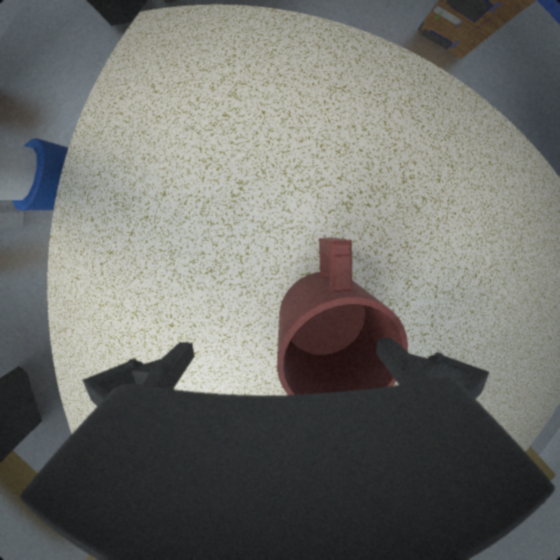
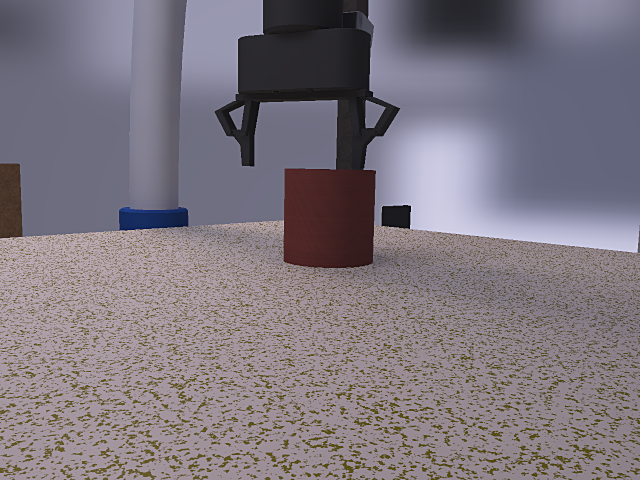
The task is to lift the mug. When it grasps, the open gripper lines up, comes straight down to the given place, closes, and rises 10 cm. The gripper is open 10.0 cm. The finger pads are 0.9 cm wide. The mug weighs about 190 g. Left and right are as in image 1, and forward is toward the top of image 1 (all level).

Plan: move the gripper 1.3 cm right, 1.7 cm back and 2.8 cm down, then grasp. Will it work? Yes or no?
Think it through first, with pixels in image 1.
Open fingertips: (229, 354) and (377, 348)
Their height above the table: 5.1 cm
Way in: a finger hits the mug at (404, 360).
Answer: No

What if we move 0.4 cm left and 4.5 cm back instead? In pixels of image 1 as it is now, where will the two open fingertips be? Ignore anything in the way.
(199, 410) and (359, 409)

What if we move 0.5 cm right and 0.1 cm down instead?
(202, 349) and (384, 345)

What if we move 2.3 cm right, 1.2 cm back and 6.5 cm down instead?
(250, 326) and (374, 322)

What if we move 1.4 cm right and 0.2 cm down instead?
(218, 349) and (397, 343)

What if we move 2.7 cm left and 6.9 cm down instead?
(191, 309) and (314, 308)

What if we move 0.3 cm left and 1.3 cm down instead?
(196, 339) and (365, 337)

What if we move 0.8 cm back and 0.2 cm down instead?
(196, 360) and (373, 356)

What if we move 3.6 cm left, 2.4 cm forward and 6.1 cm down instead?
(174, 283) and (303, 280)
